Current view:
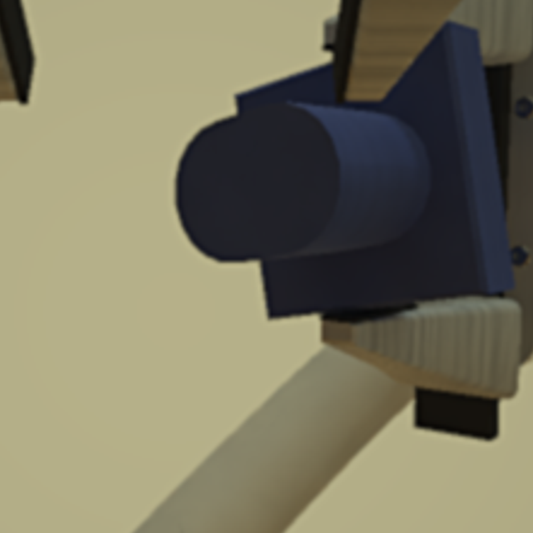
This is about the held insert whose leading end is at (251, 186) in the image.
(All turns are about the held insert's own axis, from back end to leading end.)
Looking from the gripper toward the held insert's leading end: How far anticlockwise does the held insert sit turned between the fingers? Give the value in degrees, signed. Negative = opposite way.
-10
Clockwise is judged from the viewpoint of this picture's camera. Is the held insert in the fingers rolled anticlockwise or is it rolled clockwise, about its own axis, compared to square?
anticlockwise
